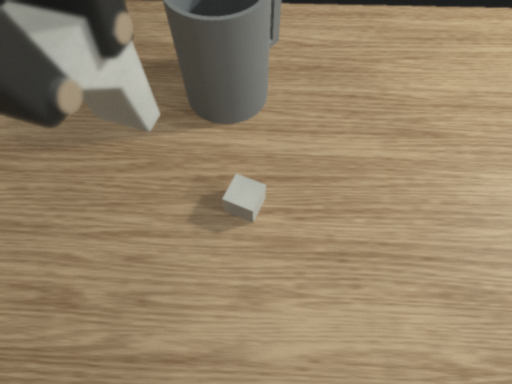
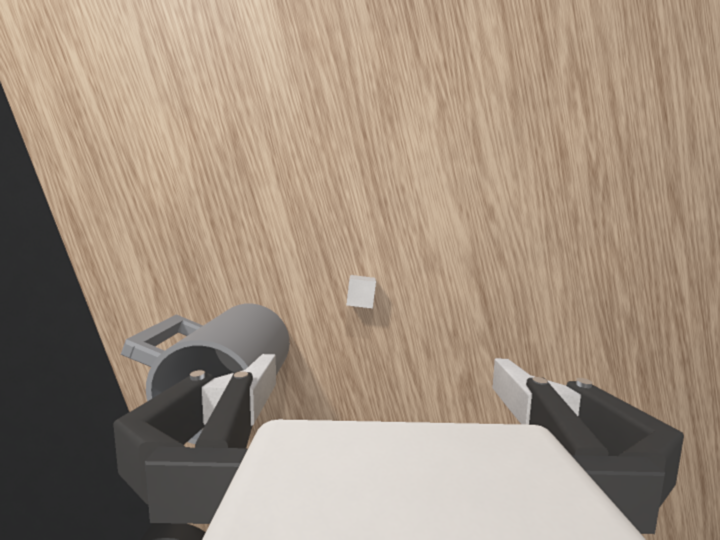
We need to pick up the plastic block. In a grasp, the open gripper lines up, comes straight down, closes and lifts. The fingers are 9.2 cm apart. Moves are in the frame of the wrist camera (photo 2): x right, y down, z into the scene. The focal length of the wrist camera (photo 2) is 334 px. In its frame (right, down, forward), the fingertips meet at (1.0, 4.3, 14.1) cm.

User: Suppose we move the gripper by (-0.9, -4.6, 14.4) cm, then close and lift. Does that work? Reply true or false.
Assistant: false
